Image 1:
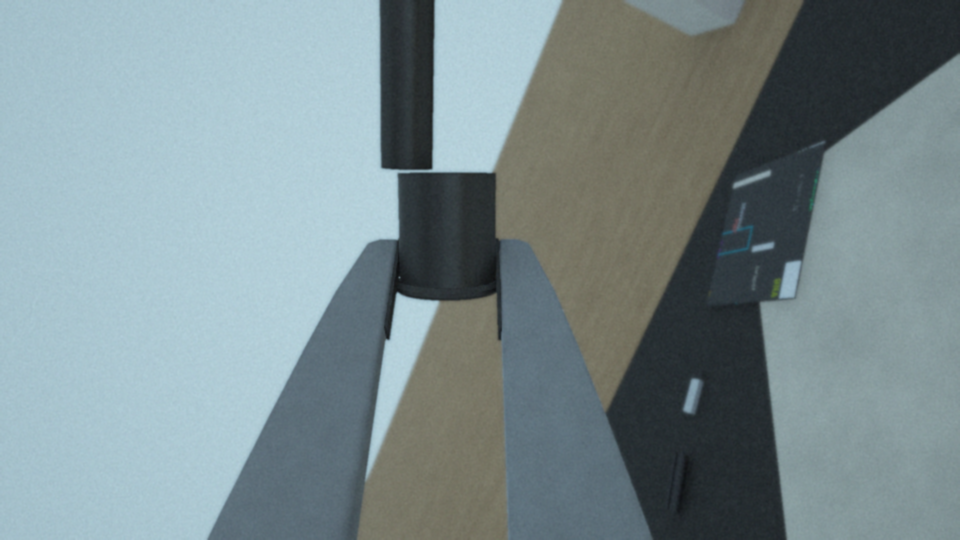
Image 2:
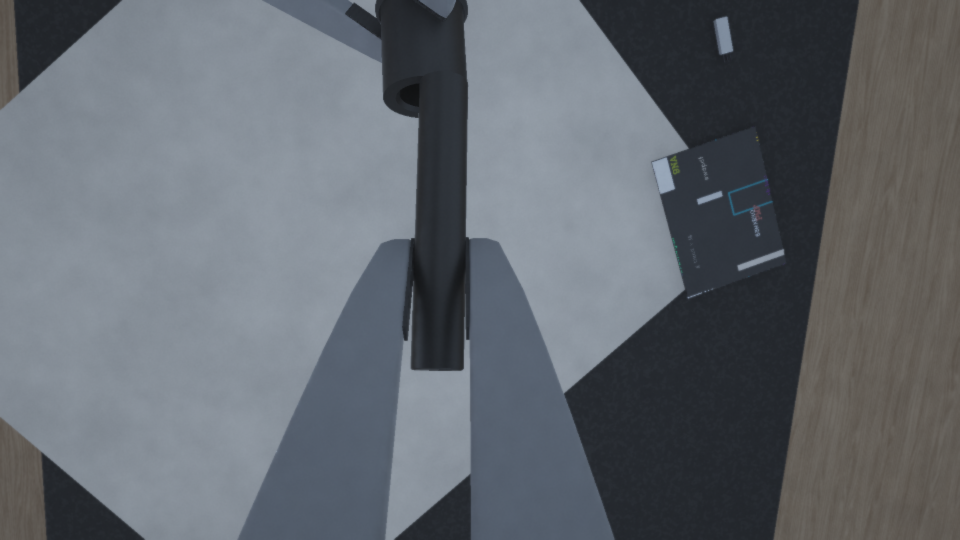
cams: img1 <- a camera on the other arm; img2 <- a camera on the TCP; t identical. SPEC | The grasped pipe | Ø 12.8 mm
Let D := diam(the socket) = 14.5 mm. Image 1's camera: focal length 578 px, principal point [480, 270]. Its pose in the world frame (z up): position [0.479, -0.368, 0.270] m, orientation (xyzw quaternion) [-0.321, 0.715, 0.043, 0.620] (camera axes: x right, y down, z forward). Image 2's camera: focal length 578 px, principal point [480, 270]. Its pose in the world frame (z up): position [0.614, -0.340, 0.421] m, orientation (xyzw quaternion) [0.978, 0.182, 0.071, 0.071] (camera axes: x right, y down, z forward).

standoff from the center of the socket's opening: 0.9 mm
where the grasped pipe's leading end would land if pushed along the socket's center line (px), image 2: [443, 80]

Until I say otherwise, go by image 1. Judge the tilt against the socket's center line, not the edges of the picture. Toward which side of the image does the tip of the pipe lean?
Left

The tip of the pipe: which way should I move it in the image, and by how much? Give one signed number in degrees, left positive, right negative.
-2°
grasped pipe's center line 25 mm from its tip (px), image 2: [441, 173]
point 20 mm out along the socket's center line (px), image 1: [446, 85]

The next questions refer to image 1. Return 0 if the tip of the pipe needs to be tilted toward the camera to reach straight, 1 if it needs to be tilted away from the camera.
0

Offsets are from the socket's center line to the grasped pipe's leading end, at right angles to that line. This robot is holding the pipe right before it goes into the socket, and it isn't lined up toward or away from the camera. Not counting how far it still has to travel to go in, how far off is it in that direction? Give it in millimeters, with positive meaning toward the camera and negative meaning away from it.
-3.8 mm
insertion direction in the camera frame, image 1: [0.00, 0.99, 0.17]
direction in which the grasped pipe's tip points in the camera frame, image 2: [0.01, -0.98, 0.19]
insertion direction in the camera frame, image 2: [-0.06, -0.98, 0.21]
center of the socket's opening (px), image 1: [446, 172]
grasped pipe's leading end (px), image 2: [444, 83]

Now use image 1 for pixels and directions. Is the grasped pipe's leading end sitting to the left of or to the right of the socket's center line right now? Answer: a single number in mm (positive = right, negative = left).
-9.7

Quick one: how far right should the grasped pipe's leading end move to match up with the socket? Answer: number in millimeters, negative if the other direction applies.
9.7
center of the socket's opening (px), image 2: [425, 98]
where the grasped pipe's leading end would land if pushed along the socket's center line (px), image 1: [406, 172]
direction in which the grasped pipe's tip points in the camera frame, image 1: [-0.03, 0.97, 0.23]
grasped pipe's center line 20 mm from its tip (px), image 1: [407, 83]
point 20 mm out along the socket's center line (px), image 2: [429, 165]
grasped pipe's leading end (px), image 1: [406, 168]

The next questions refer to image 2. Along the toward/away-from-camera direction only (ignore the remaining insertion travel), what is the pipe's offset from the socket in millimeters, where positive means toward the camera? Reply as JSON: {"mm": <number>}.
{"mm": 9.1}

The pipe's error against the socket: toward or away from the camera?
Toward
